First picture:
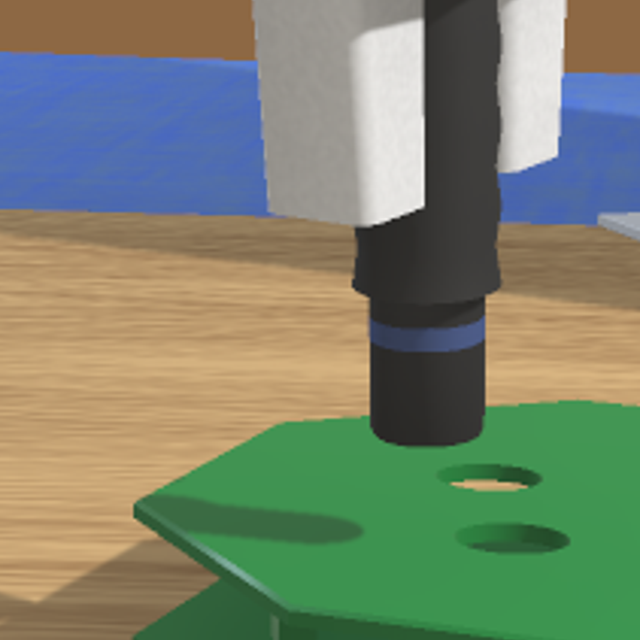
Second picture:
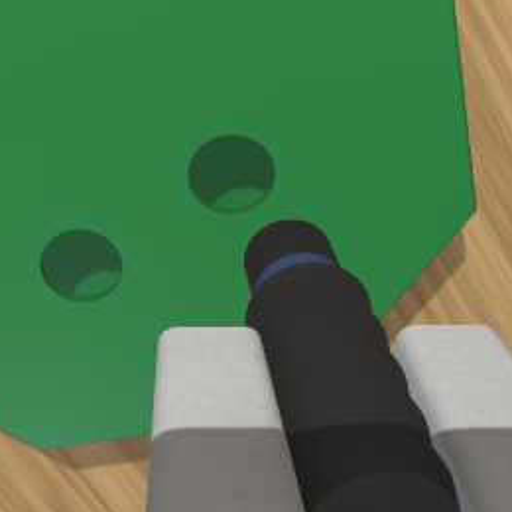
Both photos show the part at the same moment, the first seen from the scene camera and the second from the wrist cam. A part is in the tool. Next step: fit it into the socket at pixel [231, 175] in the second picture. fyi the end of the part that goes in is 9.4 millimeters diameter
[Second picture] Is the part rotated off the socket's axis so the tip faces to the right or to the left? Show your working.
Tip at [287, 257]
30 mm back along its center line: [347, 431]
If it were straight, that would be at [311, 435]
The difference has a component of 36.2 px to the right
At about 12.56 px/mm, that's 36.2 / 12.56 = 2.9 mm
Its rear end leans asin(2.9 / 30) = 6° that way, so its tip points to the left
=> left
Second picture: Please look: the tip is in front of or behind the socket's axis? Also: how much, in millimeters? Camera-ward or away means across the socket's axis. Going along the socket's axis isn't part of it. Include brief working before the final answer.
The second picture: tip at [287, 257], socket at [231, 175]
The first picture: tip at [427, 430], socket at [511, 538]
Let g be the gap along the axis, d the offset away from the second picture's camera, and s the offset to the right in the second picture
s ≈ 5.2 mm
In the second picture it looks 8.9 mm out along the axis: 0.41 g + 0.91 d - 0.05 s = 8.9
In the first picture it looks 8.5 mm out along the axis: 0.96 g + 0.1 d - 0.24 s = 8.5
Solving: g = 9.6 mm, d = 5.8 mm
=> behind, 5.8 mm
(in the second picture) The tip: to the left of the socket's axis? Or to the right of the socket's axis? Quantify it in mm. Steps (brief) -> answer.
Tip at [287, 257], socket at [231, 175]
Gap along the axis ≈ 9.6 mm
Pushed straight in, it lands at [282, 216]
Its miss has a component of 46.5 px to the right
Scale that way ≈ 8.87 px/mm
Offset = 46.5 / 8.87 = 5.2 mm
=> right, 5.2 mm
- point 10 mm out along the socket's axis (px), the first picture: [516, 422]
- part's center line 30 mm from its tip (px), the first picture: [425, 69]
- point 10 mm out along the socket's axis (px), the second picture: [233, 214]
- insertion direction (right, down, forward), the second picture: [0.06, -0.43, 0.90]
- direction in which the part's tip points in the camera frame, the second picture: [-0.03, -0.42, 0.91]
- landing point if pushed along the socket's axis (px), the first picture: [423, 543]
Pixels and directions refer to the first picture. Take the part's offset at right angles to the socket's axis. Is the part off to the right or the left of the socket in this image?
The left
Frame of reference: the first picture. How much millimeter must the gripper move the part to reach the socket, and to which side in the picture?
7.3 mm to the right
